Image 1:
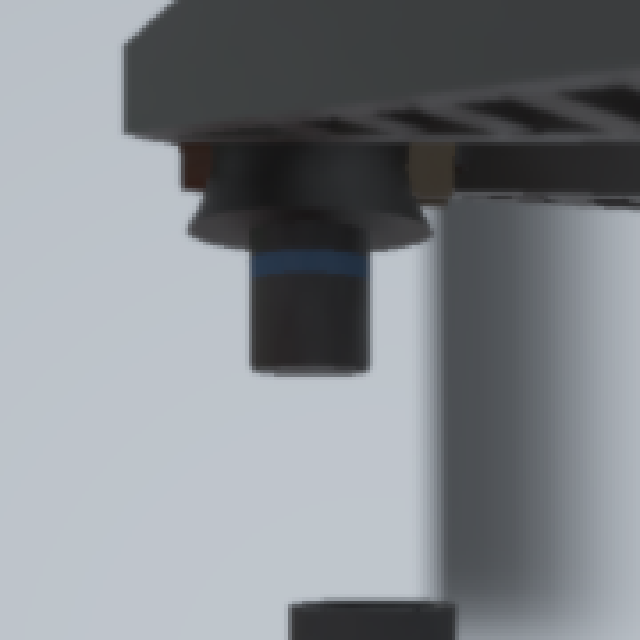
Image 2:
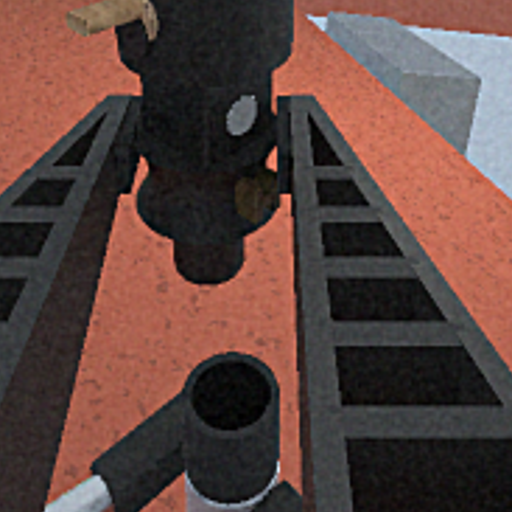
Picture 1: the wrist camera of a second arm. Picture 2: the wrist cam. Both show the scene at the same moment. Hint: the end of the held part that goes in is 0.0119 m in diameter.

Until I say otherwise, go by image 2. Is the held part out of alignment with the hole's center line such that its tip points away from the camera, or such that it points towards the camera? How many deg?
0°

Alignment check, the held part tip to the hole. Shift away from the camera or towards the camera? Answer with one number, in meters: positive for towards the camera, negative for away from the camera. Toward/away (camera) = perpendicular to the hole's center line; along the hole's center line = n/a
0.0052

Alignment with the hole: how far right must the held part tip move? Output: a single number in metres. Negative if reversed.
0.0031

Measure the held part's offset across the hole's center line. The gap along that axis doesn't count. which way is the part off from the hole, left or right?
left
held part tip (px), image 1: [310, 372]
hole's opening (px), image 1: [372, 604]
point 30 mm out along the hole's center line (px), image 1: [371, 293]
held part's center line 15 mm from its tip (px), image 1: [310, 212]
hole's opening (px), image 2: [230, 392]
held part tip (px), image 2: [209, 261]
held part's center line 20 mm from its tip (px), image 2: [207, 157]
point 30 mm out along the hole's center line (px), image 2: [227, 244]
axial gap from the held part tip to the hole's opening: 0.0227 m
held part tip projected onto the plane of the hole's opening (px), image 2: [212, 368]
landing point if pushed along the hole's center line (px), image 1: [312, 604]

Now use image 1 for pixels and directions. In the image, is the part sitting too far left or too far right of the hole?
Left
